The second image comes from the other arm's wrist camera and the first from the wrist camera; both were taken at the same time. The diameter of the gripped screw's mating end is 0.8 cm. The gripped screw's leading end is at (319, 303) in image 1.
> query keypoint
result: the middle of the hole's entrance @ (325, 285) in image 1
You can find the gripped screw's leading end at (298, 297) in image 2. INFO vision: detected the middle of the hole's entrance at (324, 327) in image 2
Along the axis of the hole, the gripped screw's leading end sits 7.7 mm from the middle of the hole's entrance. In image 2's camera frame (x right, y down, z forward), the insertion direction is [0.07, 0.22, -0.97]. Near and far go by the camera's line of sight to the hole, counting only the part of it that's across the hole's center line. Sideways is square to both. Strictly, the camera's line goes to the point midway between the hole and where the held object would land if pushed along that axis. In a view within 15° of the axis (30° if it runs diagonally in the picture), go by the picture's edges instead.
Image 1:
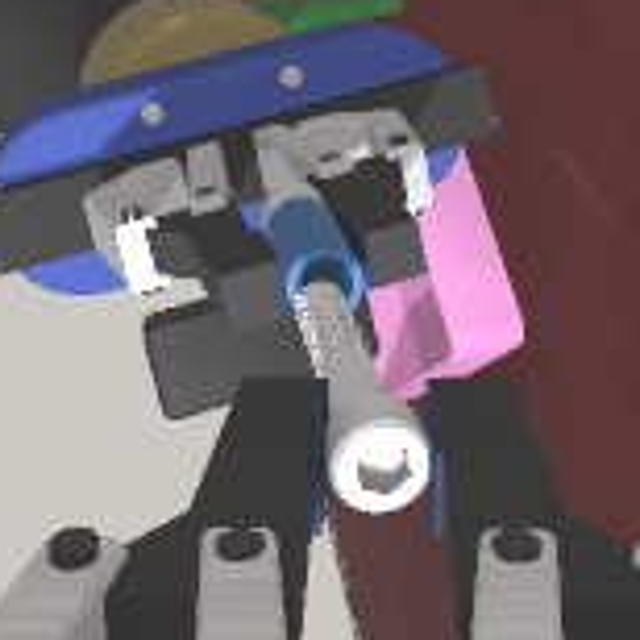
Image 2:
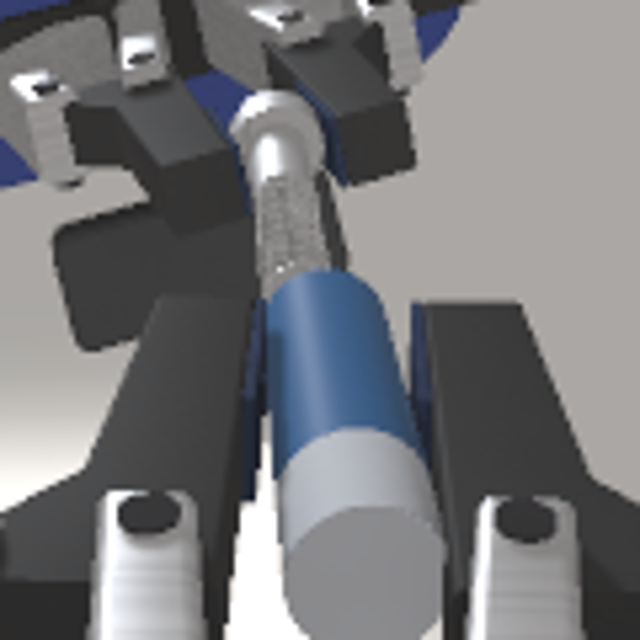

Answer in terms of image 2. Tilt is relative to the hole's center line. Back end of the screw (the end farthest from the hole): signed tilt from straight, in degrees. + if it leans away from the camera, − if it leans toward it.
-2°
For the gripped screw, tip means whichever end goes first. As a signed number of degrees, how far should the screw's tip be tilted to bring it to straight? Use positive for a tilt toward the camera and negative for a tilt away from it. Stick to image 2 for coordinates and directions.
+2°
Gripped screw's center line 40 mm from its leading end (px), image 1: (369, 432)
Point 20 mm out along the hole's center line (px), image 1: (346, 332)
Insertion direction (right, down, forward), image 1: [-0.17, -0.22, 0.96]
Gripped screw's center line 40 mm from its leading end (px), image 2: (279, 155)
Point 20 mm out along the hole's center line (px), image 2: (310, 246)
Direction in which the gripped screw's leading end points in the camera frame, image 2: [0.07, 0.26, -0.96]
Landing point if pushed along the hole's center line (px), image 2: (303, 331)
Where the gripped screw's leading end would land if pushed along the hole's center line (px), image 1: (312, 286)
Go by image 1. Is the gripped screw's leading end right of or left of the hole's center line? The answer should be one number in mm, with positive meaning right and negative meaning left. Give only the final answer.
-2.0
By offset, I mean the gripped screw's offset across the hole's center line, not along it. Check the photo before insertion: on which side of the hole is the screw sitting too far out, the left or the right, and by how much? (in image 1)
The left, 2.0 mm
